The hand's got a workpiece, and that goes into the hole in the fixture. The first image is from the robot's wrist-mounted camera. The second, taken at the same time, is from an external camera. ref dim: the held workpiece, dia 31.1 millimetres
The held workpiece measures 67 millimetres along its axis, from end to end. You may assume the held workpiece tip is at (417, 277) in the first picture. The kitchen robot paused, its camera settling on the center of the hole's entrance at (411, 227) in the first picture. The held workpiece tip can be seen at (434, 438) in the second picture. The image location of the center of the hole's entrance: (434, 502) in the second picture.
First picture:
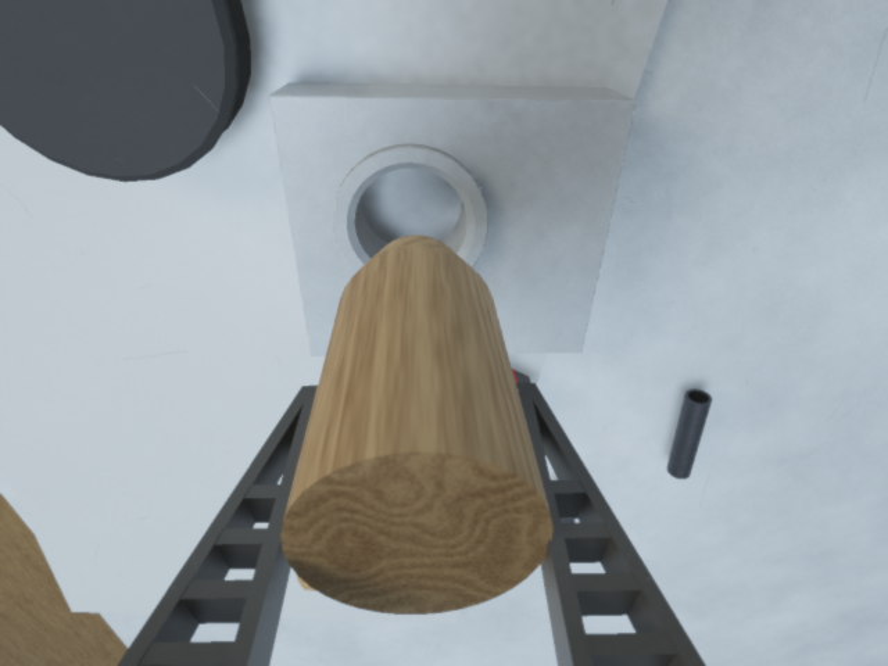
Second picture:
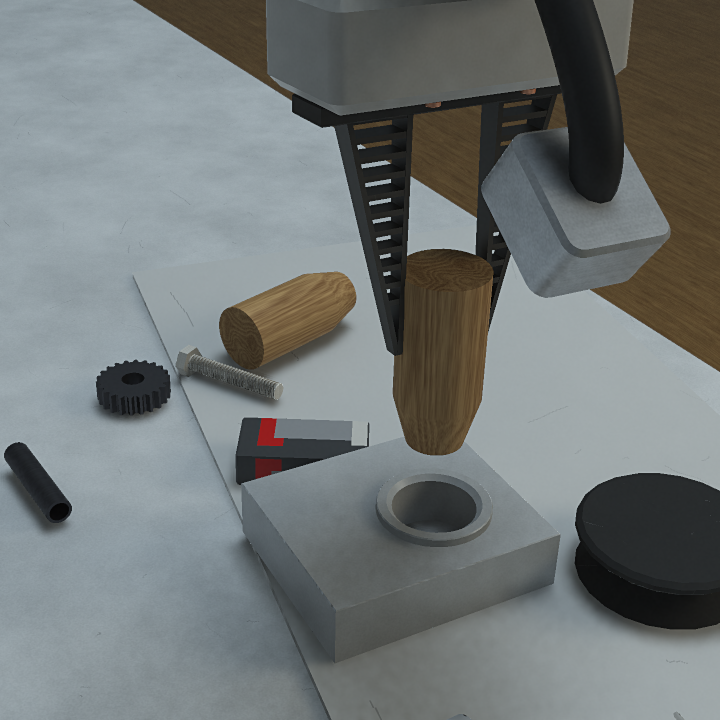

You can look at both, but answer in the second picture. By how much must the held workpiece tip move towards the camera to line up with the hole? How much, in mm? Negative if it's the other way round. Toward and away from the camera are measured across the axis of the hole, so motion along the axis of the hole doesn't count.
-0.3
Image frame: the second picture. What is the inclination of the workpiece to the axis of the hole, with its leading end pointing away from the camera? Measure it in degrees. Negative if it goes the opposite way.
0
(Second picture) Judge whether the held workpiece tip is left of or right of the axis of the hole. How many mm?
1.6 mm left
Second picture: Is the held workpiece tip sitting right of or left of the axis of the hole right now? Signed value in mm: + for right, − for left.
-1.6
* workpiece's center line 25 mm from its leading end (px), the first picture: (417, 339)
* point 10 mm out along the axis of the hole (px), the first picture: (411, 242)
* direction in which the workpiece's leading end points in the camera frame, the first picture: [-0.05, -0.55, 0.83]
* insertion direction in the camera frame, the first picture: [-0.05, -0.55, 0.83]
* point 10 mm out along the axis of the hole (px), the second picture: (435, 480)
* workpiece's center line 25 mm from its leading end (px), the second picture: (438, 378)
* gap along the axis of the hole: 28.4 mm
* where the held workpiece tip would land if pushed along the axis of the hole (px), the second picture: (429, 502)
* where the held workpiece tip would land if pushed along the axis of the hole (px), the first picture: (416, 230)
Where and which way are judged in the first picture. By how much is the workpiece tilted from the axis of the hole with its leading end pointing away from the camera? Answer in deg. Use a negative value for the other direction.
0
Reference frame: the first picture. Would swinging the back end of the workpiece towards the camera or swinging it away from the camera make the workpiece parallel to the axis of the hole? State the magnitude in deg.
0°
